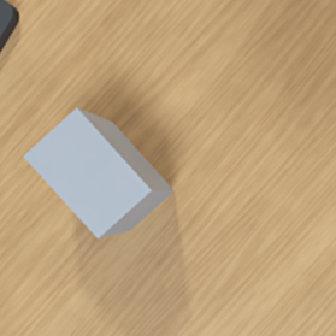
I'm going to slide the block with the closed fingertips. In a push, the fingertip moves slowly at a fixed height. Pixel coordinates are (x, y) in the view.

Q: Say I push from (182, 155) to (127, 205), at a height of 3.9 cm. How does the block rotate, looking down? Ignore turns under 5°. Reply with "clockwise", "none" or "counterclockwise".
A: clockwise
